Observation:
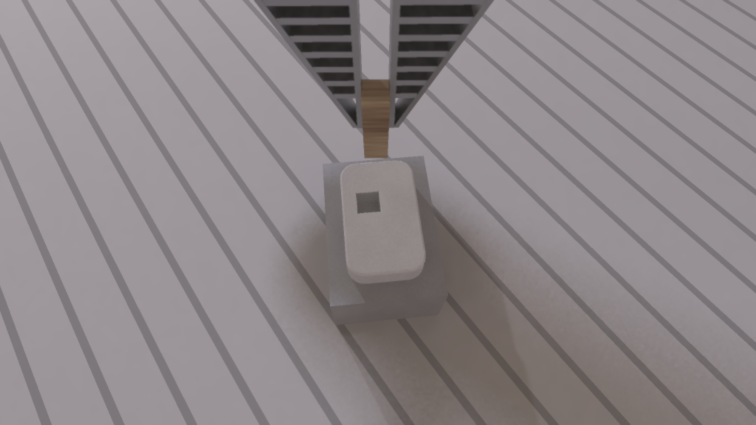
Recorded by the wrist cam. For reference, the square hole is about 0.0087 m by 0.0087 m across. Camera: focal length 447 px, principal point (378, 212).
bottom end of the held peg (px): (375, 148)
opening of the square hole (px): (368, 202)
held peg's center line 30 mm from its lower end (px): (375, 92)
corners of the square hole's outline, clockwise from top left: (356, 193), (378, 191), (381, 211), (357, 213)
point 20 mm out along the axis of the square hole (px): (367, 174)
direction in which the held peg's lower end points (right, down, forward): [0.00, 0.37, 0.93]
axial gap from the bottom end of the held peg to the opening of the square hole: 27 mm
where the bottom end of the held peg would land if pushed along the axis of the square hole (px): (375, 189)
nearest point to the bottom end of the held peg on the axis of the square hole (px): (367, 162)

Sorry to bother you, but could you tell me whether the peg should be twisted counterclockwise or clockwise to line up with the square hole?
Counterclockwise

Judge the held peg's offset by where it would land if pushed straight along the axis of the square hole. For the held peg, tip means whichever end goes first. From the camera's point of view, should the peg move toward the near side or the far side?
Toward the near side.

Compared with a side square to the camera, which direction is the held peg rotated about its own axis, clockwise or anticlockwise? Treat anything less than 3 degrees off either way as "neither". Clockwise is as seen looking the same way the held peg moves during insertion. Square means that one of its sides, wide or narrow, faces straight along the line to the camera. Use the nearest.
neither

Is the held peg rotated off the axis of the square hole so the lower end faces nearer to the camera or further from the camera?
further

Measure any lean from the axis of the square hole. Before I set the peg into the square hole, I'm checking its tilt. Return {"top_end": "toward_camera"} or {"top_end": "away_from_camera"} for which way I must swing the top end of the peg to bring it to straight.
{"top_end": "away_from_camera"}
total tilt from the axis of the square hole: 5 degrees
